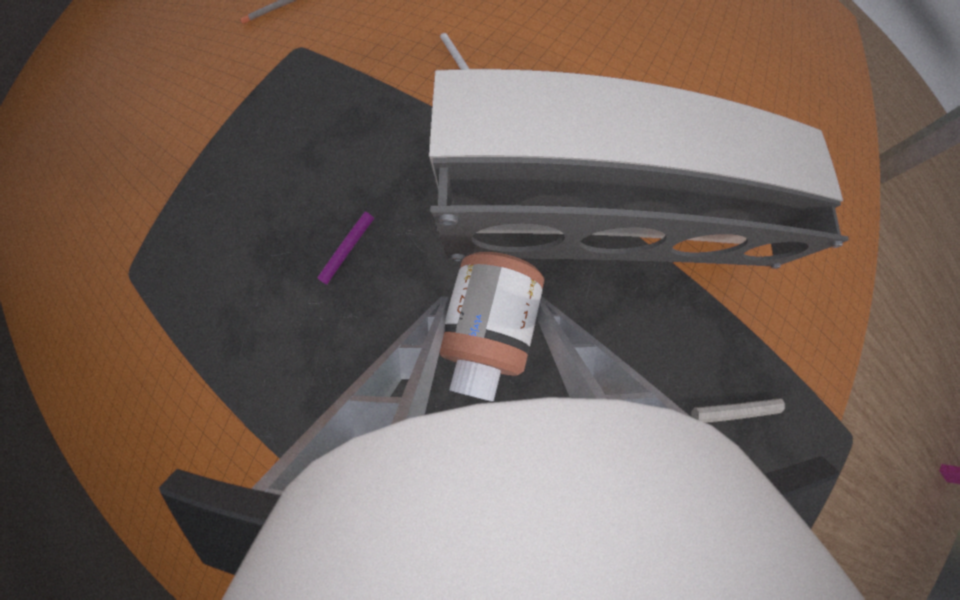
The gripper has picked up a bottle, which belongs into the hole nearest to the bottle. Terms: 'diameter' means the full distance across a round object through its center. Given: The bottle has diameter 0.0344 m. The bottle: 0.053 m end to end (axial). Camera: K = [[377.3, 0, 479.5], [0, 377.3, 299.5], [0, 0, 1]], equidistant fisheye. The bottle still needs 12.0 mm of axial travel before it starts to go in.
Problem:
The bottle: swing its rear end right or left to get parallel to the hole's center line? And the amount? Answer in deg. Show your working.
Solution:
Leading end at (503, 268)
50 mm back along its center line: (473, 388)
If it were straight, that would be at (504, 391)
The difference has a component of 30.2 px left
At about 2.56 px/mm, that's 30.2 / 2.56 = 11.8 mm
Its rear end leans asin(11.8 / 50) = 14° that way, so its leading end points right
=> Right, 14°
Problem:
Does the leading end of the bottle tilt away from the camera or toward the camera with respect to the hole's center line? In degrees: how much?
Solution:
Away, 8°
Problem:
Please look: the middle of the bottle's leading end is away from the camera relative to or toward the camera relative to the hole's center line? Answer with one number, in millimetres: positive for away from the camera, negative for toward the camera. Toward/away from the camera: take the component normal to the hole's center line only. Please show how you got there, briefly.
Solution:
Leading end at (503, 268), hole at (518, 239)
Gap along the axis ≈ 12.0 mm
Pushed straight in, it lands at (503, 240)
Its miss has a component of 0.6 px away from the camera
Scale that way ≈ 0.71 px/mm
Offset = 0.6 / 0.71 = 0.8 mm
=> 0.8
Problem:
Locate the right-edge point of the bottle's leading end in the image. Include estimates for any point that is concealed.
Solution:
(539, 275)
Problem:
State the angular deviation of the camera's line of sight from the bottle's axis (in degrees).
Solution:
70°
